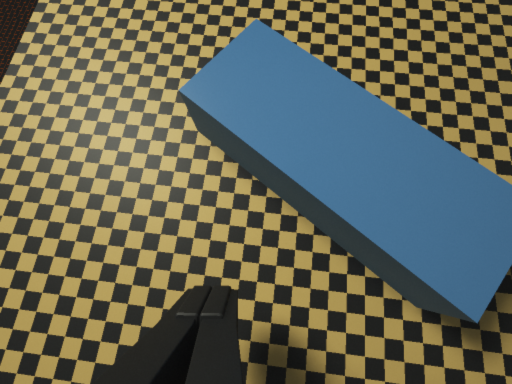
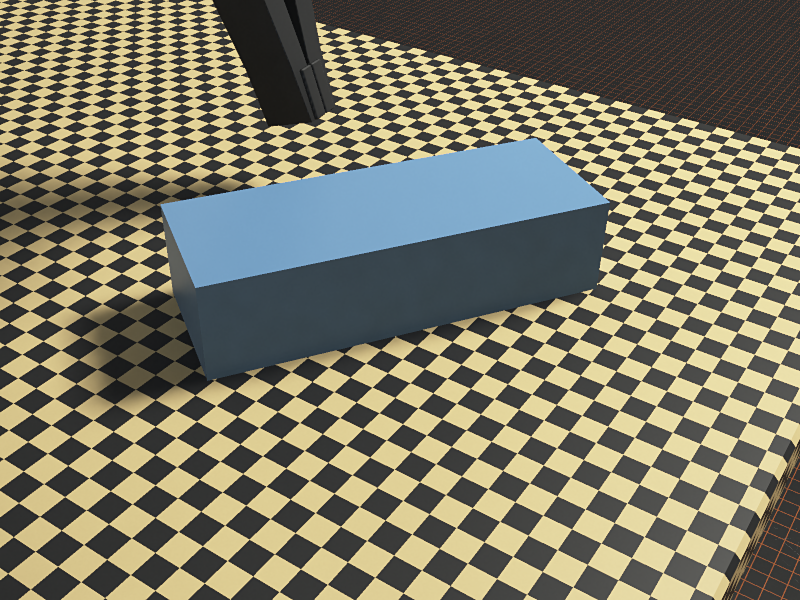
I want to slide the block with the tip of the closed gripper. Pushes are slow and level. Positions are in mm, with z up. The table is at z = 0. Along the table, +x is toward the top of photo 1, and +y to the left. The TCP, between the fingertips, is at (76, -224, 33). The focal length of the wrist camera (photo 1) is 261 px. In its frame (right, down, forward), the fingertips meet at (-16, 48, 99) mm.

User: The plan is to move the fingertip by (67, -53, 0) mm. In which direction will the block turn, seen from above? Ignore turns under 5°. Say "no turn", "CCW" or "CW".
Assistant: no turn

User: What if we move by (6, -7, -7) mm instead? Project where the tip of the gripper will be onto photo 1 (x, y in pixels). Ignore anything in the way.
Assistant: (233, 301)
